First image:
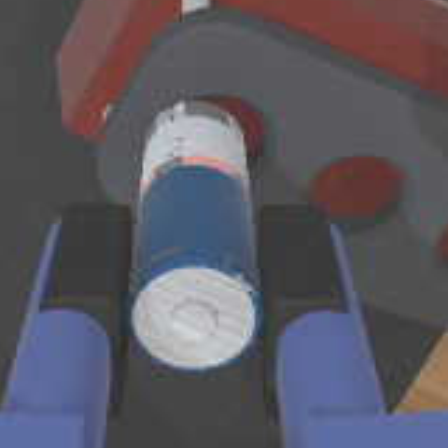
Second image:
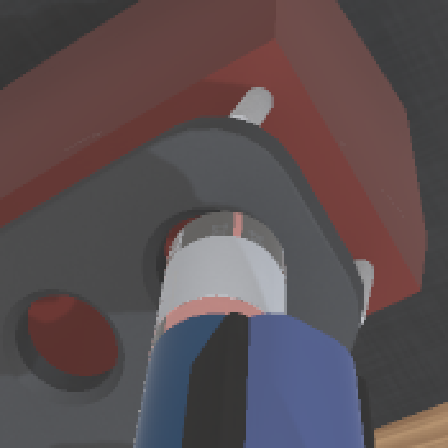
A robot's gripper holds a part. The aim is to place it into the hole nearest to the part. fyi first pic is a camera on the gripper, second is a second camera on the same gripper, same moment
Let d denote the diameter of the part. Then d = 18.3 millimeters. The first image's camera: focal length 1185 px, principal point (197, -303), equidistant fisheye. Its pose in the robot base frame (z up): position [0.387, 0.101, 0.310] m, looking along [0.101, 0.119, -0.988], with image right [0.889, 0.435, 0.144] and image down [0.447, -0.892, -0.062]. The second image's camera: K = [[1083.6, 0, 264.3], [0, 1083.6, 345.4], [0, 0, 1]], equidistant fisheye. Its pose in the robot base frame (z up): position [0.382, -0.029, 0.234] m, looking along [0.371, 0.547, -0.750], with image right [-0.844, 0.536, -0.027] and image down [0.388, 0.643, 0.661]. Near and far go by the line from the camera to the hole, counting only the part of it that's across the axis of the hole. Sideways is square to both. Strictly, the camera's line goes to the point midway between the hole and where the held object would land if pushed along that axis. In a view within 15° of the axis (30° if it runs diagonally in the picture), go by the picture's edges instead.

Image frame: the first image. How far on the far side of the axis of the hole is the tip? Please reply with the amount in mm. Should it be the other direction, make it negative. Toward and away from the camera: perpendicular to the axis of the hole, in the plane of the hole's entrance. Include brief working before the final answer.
The first image: tip at (195, 145), hole at (216, 145)
The second image: tip at (226, 263), hole at (210, 274)
Let g be the gap along the axis, d the offset away from the first image's camera, and s the offset to the right in the first image
s ≈ -4.0 mm
In the first image it looks -0.2 mm out along the axis: 0.54 g + 0.84 d + 0.01 s = -0.2
In the second image it looks 1.4 mm across the axis (right is positive): -1.0 d - 0.03 s = 1.4
Solving: g = 1.7 mm, d = -1.3 mm
Answer: -1.3
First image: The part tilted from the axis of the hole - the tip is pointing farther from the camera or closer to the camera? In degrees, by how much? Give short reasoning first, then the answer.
If it were straight, the part would be seen about 33° from end-on
It's seen about 22° from end-on
Its back end leans 33 - 22 = 11° closer to the camera, so its tip points farther from the camera
Answer: 11 deg farther
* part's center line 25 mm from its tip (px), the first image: (194, 200)
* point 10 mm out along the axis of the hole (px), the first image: (218, 174)
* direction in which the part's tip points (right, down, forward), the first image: [0.00, -0.01, 1.00]
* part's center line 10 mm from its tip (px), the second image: (223, 294)
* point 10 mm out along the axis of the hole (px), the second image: (195, 300)
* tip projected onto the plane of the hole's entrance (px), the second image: (228, 259)
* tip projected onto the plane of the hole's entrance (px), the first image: (194, 141)
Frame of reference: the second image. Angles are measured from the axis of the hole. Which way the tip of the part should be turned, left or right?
It should be turned to the right.
